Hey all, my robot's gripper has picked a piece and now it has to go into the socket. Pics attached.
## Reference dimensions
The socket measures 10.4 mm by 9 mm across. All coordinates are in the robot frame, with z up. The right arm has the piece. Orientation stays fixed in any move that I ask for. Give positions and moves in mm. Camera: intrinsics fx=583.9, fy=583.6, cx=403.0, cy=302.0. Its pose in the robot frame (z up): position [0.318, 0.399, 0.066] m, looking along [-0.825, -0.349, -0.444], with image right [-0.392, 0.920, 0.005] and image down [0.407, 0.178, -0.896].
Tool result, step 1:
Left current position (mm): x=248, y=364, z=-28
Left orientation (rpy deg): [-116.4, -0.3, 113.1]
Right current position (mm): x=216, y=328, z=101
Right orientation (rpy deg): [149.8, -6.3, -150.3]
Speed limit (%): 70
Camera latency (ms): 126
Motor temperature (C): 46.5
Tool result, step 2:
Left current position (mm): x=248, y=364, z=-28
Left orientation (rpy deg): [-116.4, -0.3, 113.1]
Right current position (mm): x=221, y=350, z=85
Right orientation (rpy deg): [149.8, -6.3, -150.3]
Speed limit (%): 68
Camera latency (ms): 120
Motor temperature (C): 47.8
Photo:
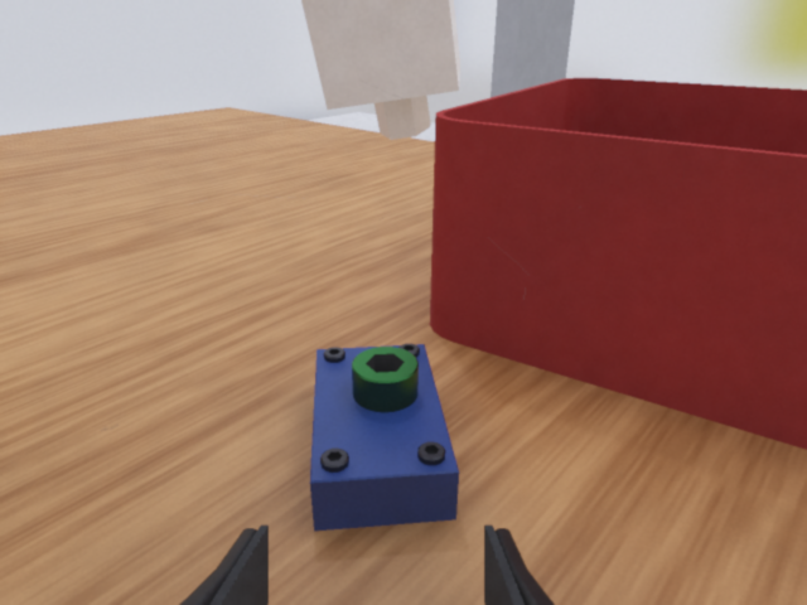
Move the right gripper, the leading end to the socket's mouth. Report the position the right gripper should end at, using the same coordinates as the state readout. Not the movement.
x=207, y=339, z=22
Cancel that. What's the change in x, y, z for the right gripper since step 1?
x=5, y=22, z=-16
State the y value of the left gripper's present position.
364
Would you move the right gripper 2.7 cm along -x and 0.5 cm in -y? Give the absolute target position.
x=194, y=345, z=85
